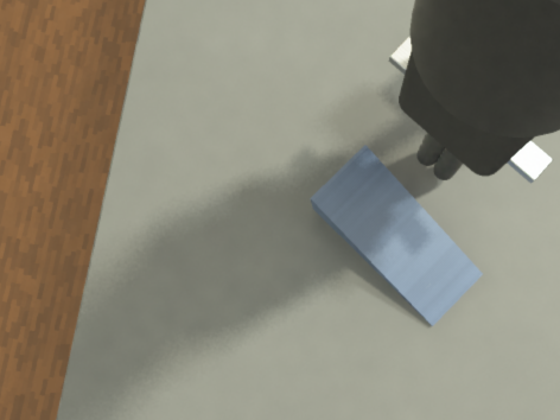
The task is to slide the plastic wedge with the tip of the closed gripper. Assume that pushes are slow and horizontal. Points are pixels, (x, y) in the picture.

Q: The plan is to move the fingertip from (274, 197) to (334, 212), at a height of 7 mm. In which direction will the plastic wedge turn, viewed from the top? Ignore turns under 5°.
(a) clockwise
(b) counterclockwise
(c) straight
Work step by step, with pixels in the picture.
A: In the picture, it goes mostly right.
The center of mass is at (381, 222).
The push's line passes through the center of mass.
Pushing right, through the center of mass, slides it with almost no turn.
Answer: c
